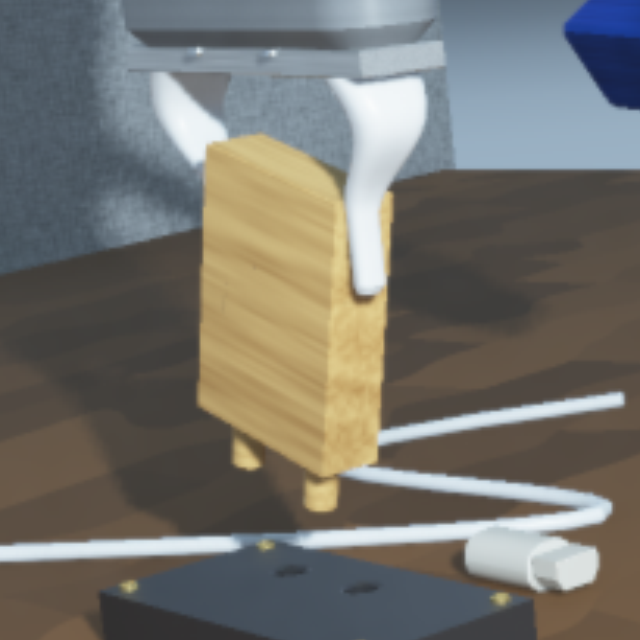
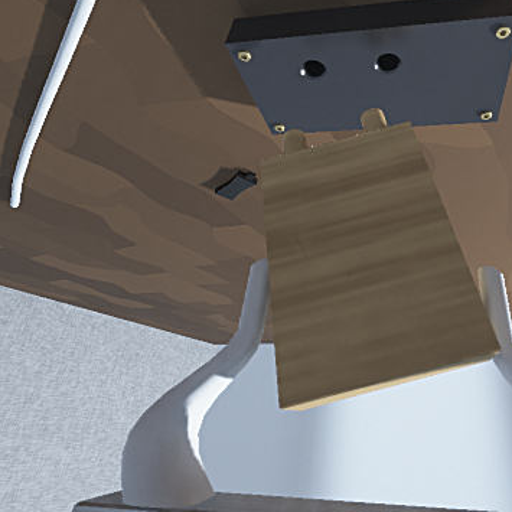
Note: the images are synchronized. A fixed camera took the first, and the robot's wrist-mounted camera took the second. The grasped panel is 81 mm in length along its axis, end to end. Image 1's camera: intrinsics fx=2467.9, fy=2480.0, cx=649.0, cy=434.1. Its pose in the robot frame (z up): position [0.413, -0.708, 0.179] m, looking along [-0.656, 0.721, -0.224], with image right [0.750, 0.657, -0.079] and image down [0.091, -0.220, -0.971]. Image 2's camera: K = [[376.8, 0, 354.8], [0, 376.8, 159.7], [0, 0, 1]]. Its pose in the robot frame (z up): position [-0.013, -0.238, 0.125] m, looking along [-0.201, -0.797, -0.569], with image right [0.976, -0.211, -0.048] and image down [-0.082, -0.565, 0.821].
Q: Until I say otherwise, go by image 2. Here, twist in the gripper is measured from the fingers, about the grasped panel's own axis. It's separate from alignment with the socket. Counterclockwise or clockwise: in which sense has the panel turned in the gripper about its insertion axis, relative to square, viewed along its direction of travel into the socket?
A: Counterclockwise
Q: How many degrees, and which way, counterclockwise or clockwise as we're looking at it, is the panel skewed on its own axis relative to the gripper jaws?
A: 7 degrees counterclockwise
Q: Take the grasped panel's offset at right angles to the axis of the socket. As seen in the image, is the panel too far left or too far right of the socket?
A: Too far left
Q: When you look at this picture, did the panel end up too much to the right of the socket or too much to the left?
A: left
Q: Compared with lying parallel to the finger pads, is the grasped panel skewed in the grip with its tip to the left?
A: Yes
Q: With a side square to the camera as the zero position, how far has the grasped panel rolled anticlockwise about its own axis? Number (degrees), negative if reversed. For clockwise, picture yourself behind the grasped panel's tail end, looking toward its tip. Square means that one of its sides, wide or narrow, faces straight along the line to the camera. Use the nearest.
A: 3
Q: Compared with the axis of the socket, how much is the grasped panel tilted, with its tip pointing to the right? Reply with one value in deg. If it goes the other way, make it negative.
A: -15
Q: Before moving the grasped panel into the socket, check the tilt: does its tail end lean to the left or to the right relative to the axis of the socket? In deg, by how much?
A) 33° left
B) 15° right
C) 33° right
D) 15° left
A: B
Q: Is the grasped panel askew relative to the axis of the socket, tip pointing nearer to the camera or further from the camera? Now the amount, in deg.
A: Further, 3°
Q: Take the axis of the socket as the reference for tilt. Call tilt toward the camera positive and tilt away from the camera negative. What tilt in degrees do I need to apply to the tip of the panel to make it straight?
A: +3°
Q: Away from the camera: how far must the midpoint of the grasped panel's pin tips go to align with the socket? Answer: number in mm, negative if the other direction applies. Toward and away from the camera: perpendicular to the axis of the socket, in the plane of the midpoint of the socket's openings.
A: -6.1
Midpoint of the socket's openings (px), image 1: x=325, y=578
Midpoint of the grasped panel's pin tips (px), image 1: x=283, y=484
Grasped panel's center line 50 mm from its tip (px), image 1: x=292, y=292
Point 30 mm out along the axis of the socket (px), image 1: x=311, y=460
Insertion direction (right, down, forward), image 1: [0.08, 0.97, 0.22]
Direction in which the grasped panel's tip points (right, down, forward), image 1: [-0.10, 0.91, 0.40]
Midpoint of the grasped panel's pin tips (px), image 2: x=332, y=125
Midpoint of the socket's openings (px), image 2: x=350, y=67
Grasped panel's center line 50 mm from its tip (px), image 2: x=363, y=257
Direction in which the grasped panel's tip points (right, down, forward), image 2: [-0.21, -0.79, 0.58]
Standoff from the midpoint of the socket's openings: 24.3 mm
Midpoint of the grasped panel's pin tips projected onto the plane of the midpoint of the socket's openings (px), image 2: x=337, y=77
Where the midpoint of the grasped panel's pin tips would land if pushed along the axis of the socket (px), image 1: x=295, y=580
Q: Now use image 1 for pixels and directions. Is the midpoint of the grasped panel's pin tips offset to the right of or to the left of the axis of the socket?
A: Left
